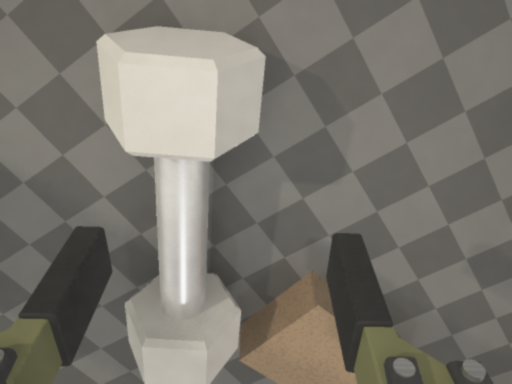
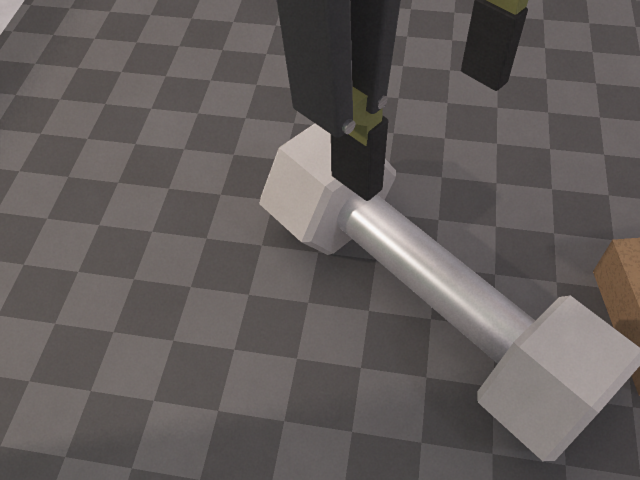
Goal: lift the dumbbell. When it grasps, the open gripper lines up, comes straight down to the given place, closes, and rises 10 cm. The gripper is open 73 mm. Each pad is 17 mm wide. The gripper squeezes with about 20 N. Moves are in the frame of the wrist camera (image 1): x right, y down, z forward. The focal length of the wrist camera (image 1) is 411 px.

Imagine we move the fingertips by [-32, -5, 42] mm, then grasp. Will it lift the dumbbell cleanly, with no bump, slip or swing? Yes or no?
No
